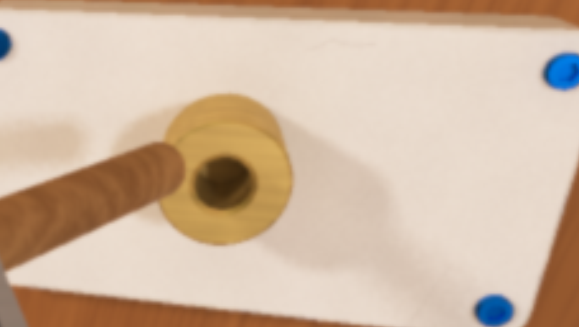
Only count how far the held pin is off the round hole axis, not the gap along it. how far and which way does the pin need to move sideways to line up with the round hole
9 mm right
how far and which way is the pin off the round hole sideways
9 mm left
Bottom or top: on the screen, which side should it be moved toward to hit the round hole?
bottom
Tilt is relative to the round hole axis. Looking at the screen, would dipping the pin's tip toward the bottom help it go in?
No
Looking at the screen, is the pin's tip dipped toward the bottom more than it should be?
Yes
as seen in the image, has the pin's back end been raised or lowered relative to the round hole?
it's been raised.
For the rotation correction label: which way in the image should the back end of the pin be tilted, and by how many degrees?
Right, 20°
